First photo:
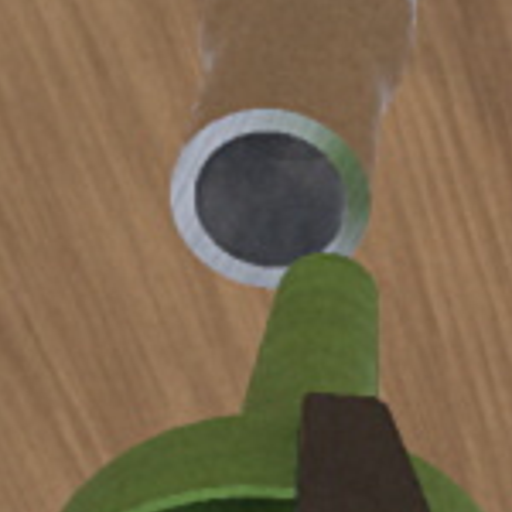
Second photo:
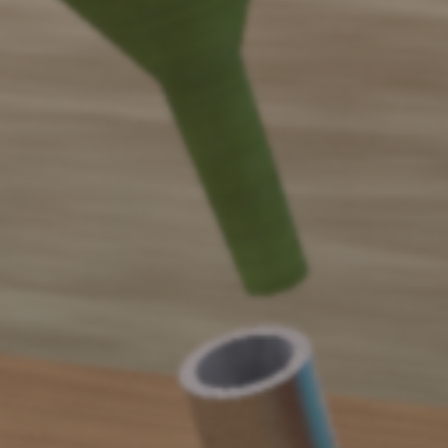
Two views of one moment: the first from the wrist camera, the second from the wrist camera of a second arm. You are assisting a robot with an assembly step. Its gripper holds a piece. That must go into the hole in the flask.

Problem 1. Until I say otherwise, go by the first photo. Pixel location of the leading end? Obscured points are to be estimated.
(327,299)
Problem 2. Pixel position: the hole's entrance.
(269,200)
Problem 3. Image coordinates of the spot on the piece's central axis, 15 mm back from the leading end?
(317,367)
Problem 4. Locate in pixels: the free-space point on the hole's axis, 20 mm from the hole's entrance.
(249,295)
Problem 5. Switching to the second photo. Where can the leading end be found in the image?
(277,280)
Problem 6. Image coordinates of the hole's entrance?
(244,361)
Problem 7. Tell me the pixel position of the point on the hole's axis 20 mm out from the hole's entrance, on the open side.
(211,250)
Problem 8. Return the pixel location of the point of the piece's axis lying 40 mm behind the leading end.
(192,47)
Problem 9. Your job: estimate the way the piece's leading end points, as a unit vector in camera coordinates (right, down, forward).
[0.36, 0.89, 0.27]
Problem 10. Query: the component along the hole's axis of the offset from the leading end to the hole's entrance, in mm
11.0 mm
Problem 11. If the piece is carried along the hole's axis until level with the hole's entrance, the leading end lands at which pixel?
(294,340)
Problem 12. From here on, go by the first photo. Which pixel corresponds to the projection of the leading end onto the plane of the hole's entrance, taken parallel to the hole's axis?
(335,247)
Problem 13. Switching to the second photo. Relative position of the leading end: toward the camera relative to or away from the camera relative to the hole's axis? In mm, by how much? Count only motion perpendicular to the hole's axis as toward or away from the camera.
away, 2.0 mm
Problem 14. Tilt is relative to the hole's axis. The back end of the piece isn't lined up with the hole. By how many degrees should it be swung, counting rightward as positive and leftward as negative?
+4°
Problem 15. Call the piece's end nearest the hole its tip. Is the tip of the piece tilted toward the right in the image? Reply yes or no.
yes
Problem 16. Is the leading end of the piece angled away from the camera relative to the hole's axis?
no
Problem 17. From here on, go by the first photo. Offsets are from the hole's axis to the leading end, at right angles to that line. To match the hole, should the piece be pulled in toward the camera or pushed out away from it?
Pulled in
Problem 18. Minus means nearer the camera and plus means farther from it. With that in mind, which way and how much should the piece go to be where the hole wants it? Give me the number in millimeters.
-4.1 mm
